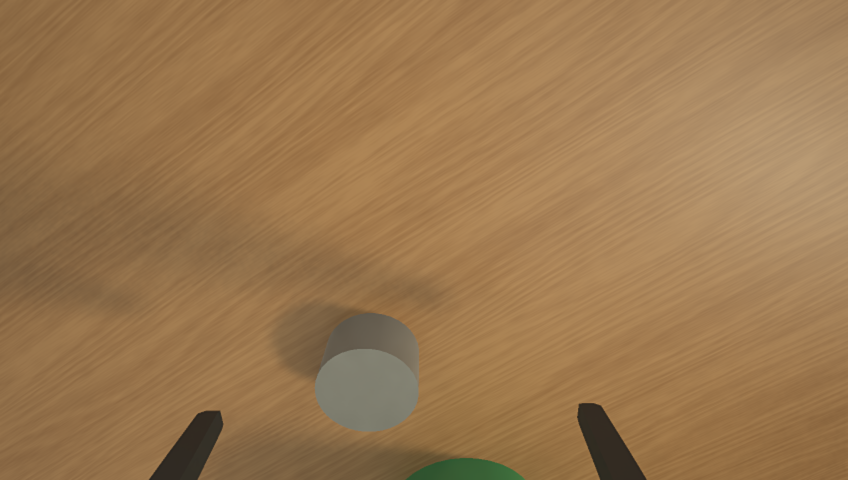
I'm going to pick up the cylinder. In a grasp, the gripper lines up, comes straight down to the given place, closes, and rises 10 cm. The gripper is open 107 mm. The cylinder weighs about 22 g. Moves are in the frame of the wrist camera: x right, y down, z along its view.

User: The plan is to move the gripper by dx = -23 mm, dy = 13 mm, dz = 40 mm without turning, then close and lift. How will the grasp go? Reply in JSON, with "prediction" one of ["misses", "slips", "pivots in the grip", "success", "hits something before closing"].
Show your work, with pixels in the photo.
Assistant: Open fingertips: [205, 413] and [485, 408]
Their height above the table: 17 mm
Way in: clear.
The fingers overlap it by 6 mm from their tips.
They meet a corner or a slope.
That's too steep for friction to hold.
Answer: {"prediction": "slips"}

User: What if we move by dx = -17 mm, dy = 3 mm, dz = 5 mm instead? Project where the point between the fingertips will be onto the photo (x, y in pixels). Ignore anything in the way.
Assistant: [345, 416]

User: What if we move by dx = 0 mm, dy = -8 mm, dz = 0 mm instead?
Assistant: [399, 386]

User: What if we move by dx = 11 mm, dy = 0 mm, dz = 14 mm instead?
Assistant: [436, 399]

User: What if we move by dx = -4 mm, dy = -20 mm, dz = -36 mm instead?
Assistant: [374, 383]
